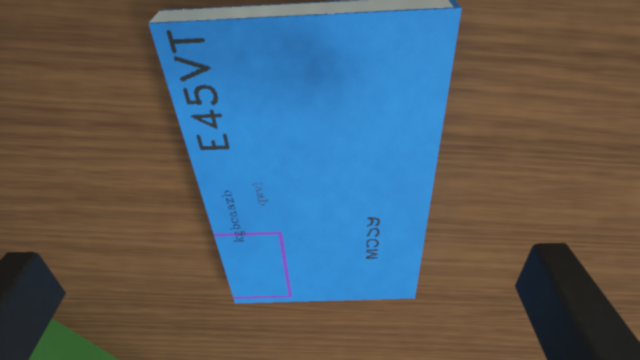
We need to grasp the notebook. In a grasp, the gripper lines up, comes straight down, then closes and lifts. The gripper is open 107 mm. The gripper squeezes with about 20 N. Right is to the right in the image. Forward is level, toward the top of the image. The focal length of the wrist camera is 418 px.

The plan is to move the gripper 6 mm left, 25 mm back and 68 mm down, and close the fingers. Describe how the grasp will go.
A finger hits the notebook on the way in.

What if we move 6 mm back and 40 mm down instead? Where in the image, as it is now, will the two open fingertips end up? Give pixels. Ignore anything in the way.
(124, 180) and (468, 173)

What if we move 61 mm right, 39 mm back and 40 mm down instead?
(319, 251) and (618, 246)

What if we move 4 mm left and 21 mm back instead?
(70, 324) and (481, 318)
